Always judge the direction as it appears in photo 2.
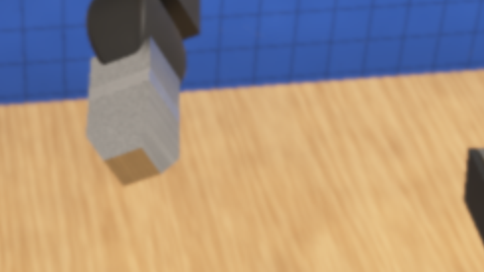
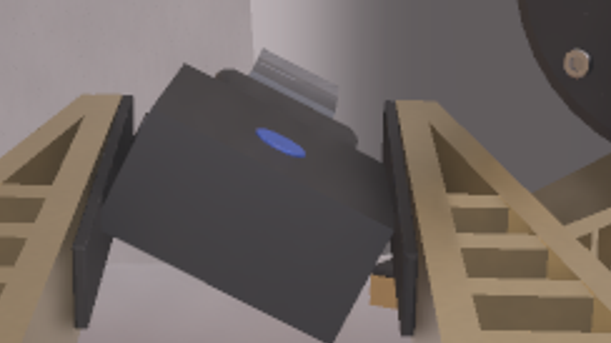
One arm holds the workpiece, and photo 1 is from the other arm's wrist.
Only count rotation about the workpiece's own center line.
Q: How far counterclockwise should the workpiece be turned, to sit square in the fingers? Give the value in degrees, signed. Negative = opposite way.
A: 26
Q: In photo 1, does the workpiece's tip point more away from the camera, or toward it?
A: Toward
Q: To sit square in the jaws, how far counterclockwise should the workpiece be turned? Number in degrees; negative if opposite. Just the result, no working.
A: 26
